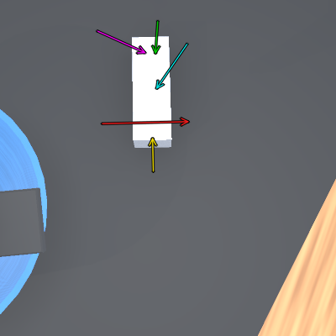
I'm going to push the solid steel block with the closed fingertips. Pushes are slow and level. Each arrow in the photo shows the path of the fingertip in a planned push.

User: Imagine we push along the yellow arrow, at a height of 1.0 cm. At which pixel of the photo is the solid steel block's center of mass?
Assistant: (151, 92)

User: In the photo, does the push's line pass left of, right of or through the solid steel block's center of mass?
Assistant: Through it

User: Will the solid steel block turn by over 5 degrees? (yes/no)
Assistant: no
